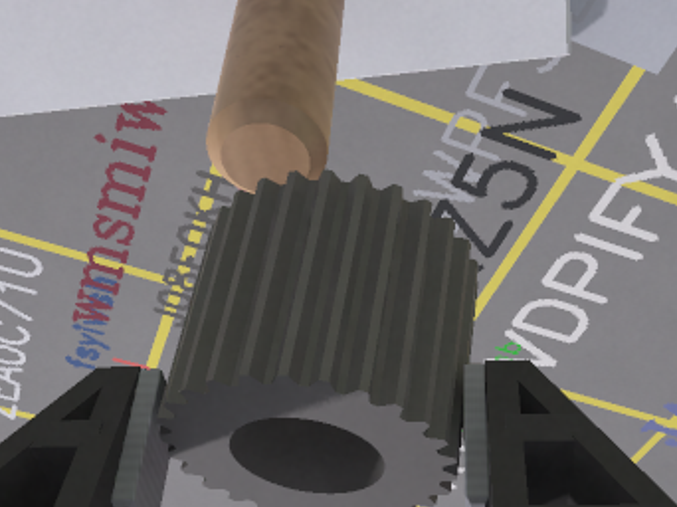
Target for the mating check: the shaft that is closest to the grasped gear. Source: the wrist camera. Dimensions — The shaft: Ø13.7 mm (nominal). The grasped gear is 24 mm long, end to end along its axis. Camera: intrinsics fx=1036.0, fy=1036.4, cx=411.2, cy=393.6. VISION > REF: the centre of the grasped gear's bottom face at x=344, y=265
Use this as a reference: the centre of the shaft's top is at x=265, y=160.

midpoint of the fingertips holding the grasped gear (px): x=316, y=387
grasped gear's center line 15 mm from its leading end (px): x=321, y=383
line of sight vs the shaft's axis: 40 degrees
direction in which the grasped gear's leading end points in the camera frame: [0.12, -0.85, 0.52]
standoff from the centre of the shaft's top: 12.3 mm
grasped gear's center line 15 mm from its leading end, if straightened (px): x=335, y=373
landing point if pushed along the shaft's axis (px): x=350, y=190

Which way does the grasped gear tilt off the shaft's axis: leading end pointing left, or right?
right

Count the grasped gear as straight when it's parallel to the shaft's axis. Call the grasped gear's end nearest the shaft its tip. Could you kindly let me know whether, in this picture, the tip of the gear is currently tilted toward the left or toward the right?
The tip is tilted toward the right.

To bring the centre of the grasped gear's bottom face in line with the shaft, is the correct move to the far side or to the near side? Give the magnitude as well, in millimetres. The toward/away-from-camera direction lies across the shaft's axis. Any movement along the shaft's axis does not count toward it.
near side, 2.5 mm

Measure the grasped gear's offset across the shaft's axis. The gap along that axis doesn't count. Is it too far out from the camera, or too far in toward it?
Too far out from the camera, 2.5 mm.

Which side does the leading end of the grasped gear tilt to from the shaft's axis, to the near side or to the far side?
near side

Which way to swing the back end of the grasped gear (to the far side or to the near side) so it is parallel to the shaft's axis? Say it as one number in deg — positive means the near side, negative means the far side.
8
